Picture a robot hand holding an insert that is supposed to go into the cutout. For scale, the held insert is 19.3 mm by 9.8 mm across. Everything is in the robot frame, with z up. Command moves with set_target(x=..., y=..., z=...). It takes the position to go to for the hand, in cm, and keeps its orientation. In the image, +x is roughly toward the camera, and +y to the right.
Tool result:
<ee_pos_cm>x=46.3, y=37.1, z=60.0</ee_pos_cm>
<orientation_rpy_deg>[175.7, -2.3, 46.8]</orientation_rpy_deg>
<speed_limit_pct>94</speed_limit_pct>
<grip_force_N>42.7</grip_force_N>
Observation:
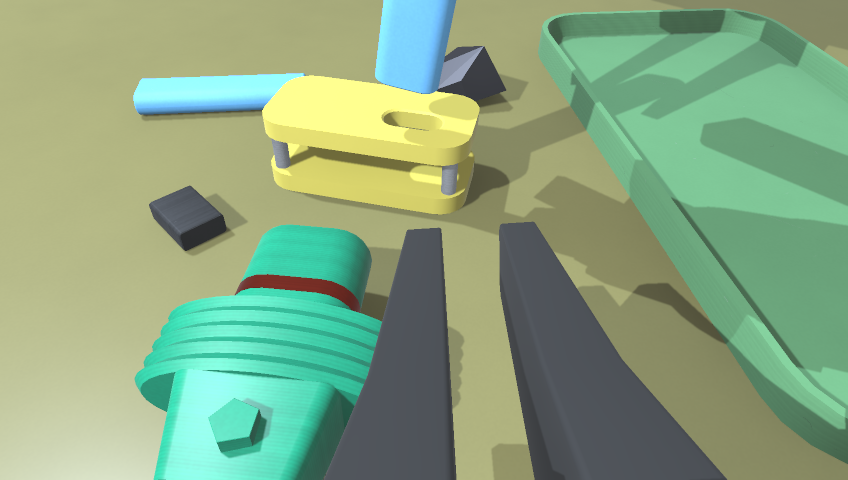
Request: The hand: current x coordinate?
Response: 46.3 cm
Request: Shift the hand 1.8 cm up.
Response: set_target(x=46.3, y=37.1, z=61.8)
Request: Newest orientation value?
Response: [175.7, -2.3, 46.8]
